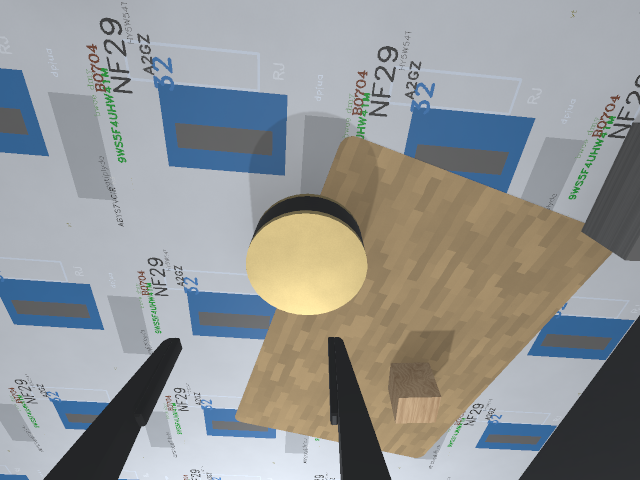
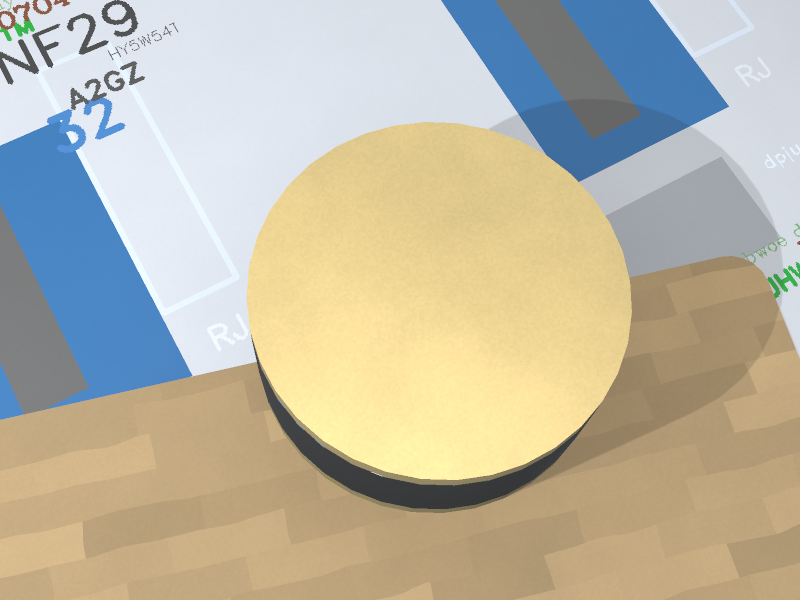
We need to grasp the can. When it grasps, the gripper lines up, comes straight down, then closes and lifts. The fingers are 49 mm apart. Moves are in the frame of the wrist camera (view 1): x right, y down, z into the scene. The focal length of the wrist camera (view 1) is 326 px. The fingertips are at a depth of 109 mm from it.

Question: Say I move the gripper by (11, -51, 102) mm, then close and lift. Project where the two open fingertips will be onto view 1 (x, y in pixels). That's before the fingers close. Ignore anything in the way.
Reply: (264, 214) and (340, 213)

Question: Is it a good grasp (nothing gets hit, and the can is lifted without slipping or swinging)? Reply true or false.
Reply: false
